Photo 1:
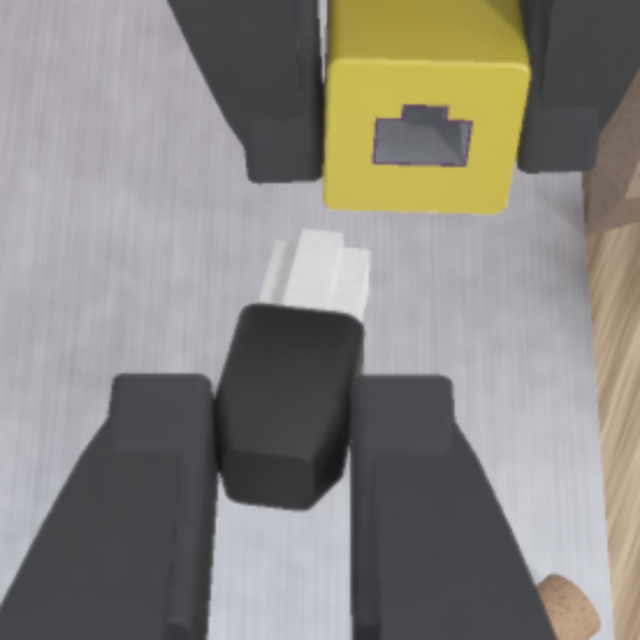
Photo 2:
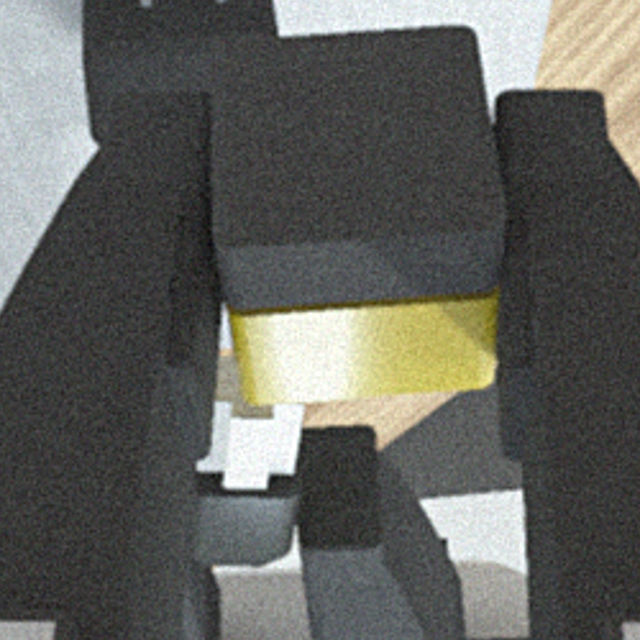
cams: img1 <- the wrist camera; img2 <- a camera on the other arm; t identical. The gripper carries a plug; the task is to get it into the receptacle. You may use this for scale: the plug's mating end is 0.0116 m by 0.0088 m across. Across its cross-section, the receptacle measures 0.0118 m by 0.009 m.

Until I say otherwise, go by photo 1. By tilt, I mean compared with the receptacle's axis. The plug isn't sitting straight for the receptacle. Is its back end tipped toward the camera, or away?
Toward
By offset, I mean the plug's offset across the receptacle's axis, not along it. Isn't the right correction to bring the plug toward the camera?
Yes
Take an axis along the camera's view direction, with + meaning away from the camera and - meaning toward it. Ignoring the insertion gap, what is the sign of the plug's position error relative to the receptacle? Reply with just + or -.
+
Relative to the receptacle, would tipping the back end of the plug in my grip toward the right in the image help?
Yes
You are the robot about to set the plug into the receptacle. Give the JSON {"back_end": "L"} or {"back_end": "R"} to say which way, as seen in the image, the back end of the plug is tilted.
{"back_end": "L"}
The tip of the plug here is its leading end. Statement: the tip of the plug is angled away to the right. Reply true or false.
true
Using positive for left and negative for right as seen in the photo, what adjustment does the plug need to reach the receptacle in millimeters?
-13 mm
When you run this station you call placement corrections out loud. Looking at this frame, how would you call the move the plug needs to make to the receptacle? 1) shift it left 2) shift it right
2
